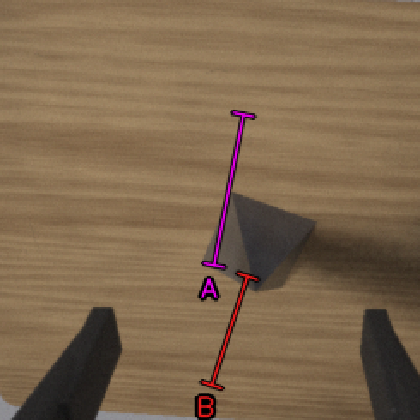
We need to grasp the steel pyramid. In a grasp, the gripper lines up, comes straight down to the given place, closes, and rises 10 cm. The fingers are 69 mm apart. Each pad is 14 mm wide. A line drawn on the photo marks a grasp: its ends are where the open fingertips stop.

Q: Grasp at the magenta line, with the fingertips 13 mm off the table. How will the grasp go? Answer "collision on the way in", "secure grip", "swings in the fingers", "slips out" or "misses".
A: collision on the way in
